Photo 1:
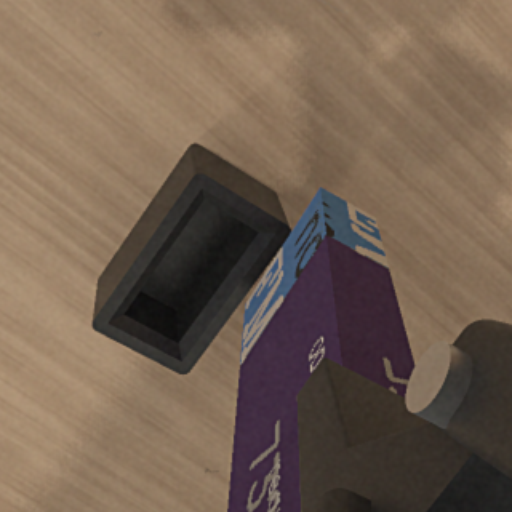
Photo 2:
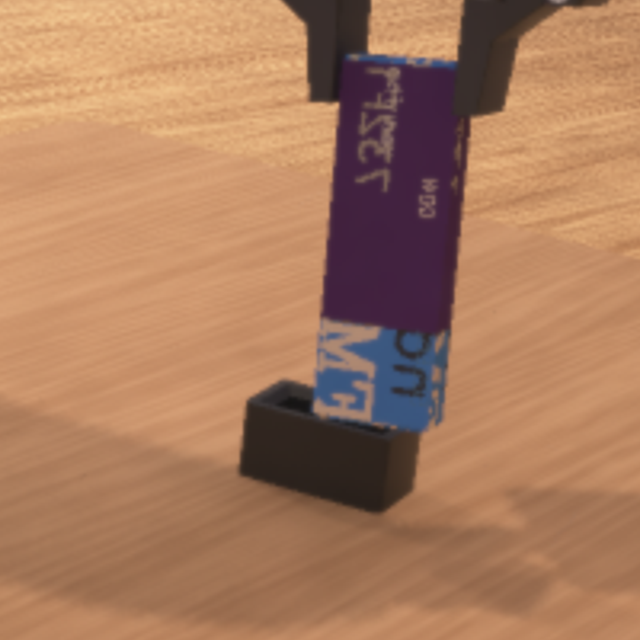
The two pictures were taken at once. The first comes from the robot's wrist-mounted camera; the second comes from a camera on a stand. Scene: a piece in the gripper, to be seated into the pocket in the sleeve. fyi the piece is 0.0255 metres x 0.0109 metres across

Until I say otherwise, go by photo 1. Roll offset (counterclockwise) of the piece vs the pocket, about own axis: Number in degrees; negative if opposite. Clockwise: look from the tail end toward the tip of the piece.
5
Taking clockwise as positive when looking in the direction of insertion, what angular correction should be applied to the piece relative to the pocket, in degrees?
5°
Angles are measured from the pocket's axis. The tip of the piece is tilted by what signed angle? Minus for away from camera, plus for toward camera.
-2°
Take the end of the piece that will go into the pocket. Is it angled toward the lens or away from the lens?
Away from the lens
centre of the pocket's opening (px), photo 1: (191,278)
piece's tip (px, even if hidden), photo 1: (308,259)
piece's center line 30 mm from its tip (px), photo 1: (314,347)
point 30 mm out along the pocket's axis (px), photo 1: (200,367)
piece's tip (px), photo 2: (376,421)
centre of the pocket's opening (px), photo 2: (334,408)
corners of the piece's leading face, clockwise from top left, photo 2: (317,416), (330,409), (436,426), (424,433)
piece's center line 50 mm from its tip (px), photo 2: (397,191)
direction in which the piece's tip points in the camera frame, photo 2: [-0.05, 0.98, 0.17]
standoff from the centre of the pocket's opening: 4.9 mm
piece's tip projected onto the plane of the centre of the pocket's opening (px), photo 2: (373,442)
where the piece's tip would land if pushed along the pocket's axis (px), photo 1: (304,248)
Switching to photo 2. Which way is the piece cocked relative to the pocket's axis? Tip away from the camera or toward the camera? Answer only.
toward
